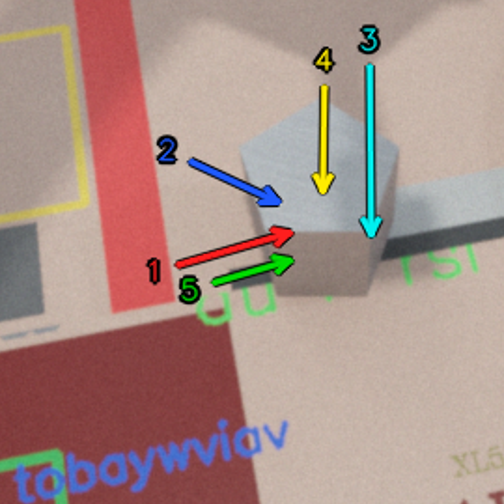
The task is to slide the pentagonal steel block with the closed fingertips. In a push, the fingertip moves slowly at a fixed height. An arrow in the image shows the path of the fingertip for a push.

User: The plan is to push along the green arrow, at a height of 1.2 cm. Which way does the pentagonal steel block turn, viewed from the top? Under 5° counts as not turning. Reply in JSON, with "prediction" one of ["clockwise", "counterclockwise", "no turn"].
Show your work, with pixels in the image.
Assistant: The push goes from (214, 282) to (290, 260).
In the image, it goes mostly right.
The center of mass is at (321, 207). Projected to the push's height, it's at (322, 224).
The push's line passes below the center of mass.
Pushing right, below the center of mass, turns it counterclockwise.
Answer: {"prediction": "counterclockwise"}
